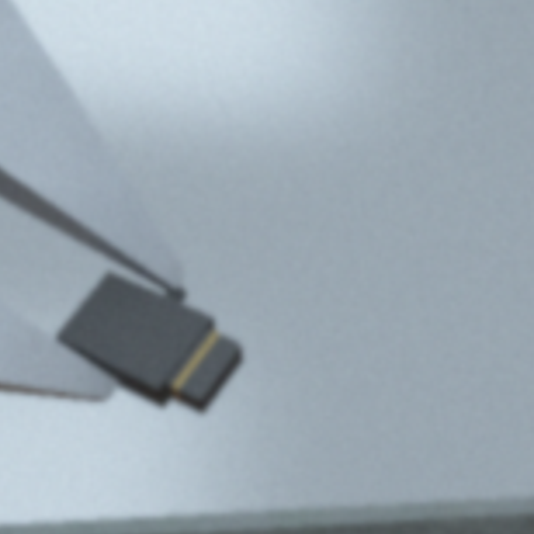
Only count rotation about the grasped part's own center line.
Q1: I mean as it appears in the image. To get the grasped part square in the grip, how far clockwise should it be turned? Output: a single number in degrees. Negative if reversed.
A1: -14
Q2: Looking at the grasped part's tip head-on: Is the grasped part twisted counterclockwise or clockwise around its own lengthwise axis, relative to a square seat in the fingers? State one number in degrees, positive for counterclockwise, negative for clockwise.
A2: -14
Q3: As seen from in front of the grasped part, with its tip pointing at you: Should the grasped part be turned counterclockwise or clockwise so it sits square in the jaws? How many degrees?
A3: counterclockwise, 14°
